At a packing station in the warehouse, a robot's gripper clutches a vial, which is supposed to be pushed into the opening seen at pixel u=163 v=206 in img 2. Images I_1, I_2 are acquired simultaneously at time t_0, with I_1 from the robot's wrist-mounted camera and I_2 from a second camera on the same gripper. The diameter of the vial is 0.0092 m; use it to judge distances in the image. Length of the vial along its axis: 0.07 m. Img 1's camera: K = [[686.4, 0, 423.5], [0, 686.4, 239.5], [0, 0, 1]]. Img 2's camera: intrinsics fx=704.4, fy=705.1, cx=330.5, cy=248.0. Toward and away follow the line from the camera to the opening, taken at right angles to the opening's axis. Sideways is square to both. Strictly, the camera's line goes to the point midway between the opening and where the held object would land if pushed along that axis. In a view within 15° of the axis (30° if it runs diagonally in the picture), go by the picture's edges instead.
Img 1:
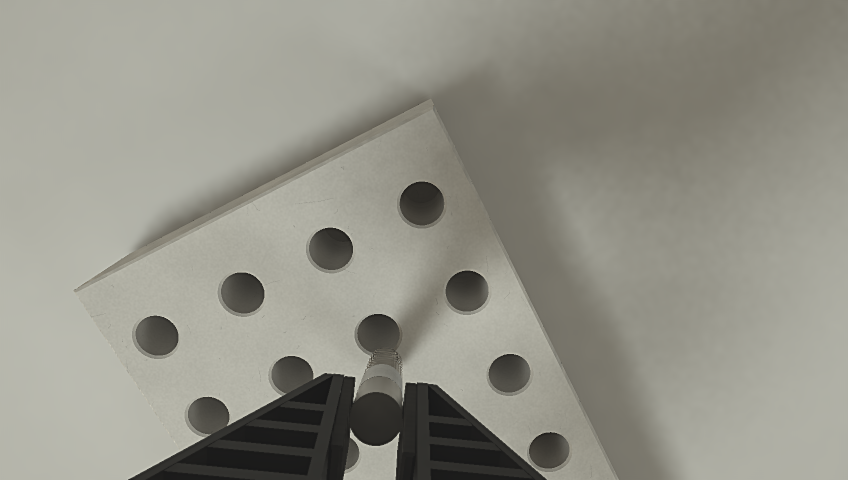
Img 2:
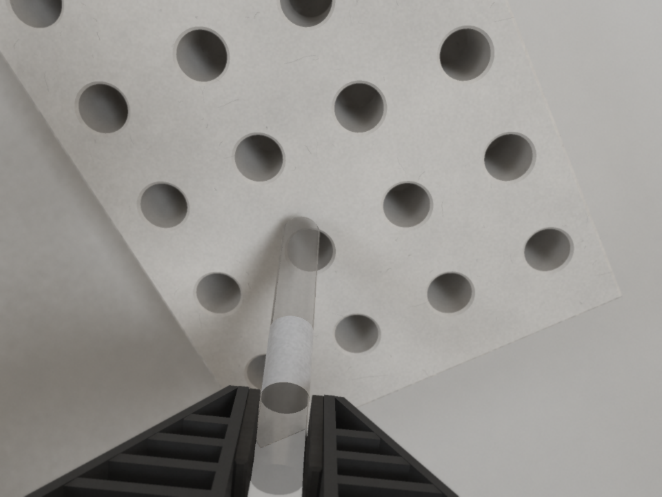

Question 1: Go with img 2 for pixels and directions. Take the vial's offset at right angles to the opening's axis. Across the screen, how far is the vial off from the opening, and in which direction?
33.8 mm to the right
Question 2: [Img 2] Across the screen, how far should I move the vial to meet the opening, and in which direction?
33.8 mm to the left
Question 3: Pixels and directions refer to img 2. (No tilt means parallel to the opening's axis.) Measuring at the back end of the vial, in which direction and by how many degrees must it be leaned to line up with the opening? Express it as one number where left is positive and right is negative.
+5°
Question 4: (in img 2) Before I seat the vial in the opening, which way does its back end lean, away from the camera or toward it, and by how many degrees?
Away from the camera, by 16 degrees.
